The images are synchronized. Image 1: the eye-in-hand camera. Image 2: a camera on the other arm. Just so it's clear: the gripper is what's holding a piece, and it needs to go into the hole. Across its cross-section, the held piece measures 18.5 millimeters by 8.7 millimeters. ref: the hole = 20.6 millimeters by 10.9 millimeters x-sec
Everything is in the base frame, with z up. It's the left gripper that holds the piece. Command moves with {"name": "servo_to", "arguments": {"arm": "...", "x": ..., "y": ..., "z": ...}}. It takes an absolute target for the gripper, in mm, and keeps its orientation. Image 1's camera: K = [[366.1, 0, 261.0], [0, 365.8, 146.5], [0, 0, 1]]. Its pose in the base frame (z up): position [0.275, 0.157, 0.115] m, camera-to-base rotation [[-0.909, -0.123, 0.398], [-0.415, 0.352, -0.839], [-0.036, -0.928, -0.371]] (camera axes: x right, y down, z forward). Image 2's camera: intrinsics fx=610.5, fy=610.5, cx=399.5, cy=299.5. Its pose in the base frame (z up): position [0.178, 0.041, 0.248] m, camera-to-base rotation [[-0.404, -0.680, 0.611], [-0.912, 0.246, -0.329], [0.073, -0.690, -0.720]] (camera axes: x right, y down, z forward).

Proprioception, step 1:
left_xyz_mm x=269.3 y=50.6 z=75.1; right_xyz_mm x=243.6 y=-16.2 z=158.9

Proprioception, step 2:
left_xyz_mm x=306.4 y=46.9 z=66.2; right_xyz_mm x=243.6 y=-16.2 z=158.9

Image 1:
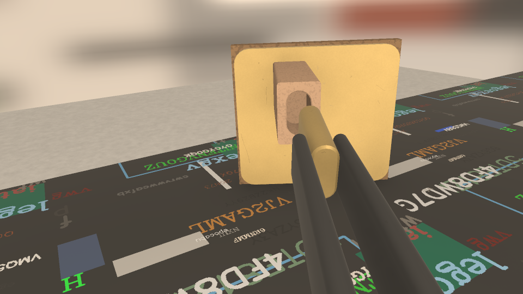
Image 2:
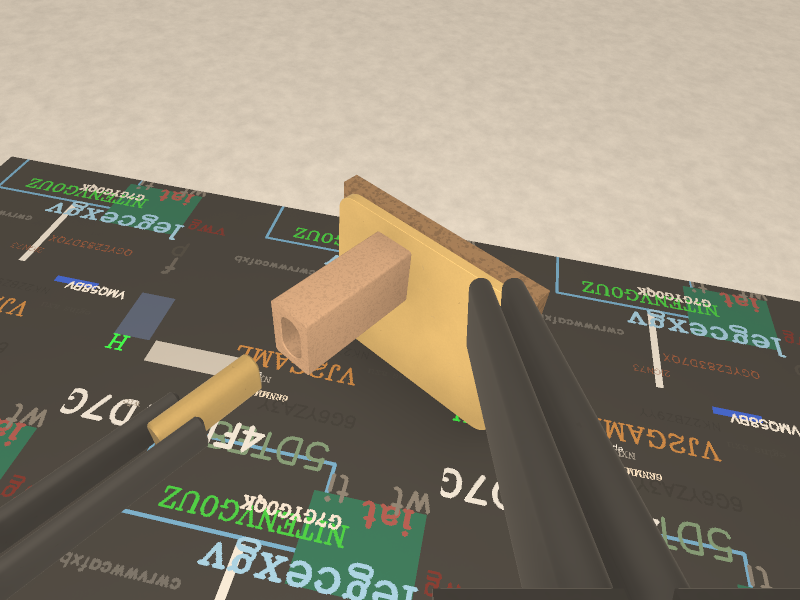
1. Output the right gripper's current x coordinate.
243.6
